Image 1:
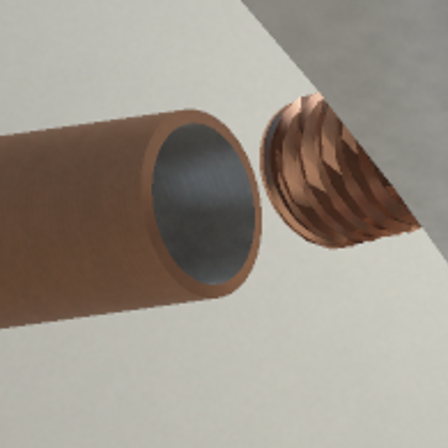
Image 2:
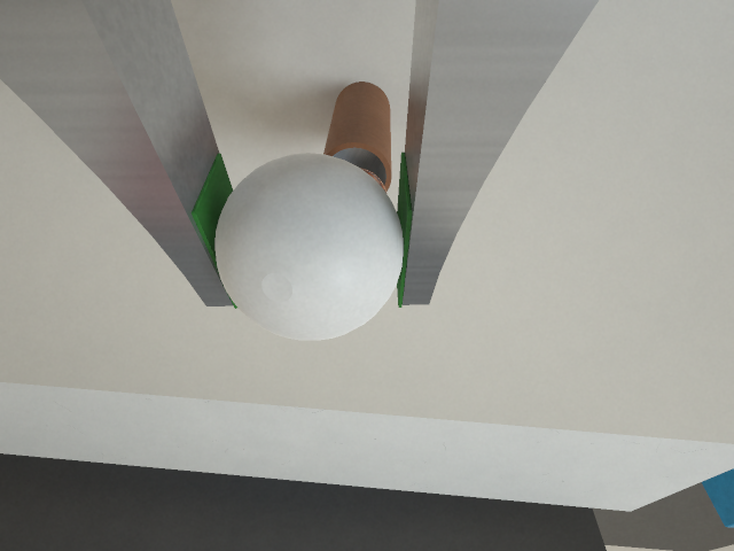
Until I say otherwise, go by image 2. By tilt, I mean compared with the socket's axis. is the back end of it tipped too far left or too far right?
left
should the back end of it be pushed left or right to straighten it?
right
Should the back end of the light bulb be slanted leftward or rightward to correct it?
It should be slanted rightward.
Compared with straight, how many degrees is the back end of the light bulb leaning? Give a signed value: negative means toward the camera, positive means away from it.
-19°
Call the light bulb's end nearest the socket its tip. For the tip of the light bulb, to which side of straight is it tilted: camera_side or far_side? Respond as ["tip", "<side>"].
["tip", "far_side"]
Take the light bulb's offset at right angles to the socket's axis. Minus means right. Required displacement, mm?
1 mm
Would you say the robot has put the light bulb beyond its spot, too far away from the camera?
No
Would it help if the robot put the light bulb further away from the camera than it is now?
Yes
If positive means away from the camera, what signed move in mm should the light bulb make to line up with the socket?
+1 mm
